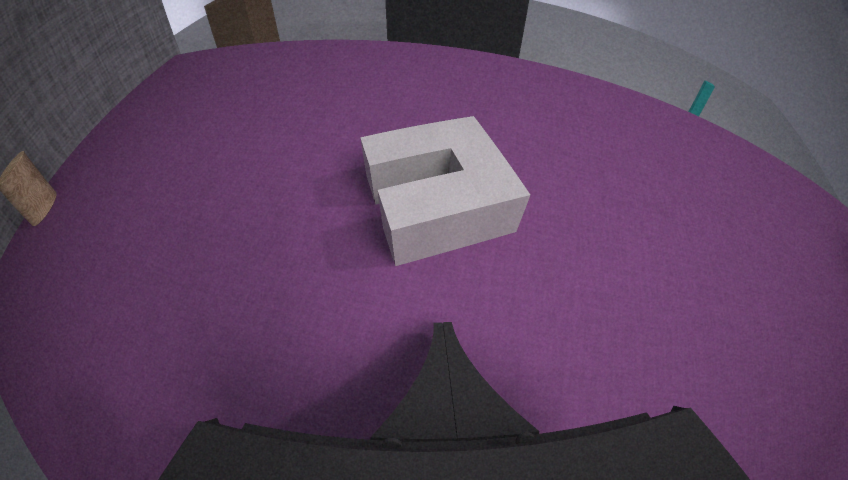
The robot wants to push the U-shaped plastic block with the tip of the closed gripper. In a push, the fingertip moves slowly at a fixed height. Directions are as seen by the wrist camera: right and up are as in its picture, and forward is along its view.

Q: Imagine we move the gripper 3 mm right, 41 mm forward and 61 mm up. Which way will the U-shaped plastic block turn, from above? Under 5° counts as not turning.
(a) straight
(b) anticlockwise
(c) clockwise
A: a
